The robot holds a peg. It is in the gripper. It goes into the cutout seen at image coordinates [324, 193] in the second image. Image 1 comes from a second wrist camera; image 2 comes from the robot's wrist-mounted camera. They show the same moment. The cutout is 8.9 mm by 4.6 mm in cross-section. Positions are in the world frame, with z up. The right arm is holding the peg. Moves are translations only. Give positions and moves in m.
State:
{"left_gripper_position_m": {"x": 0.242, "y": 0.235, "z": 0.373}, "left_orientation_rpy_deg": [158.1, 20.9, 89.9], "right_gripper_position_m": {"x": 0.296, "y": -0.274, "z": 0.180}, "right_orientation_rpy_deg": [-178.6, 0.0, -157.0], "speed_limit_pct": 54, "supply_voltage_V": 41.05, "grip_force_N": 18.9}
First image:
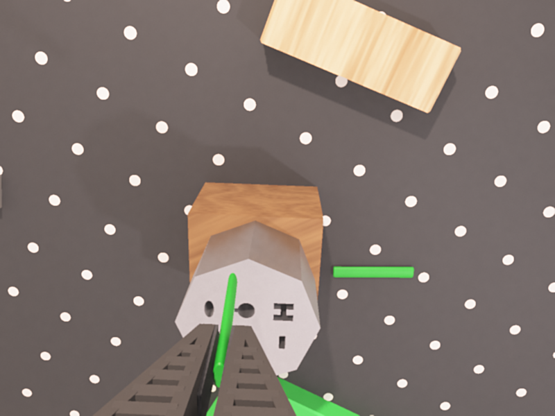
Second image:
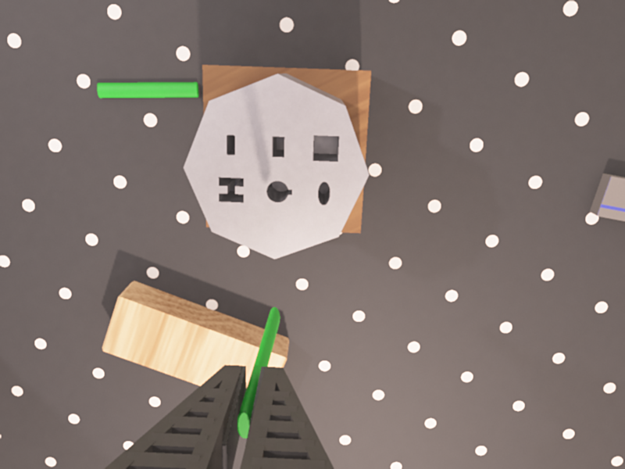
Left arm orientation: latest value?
[158.1, 20.9, 89.9]
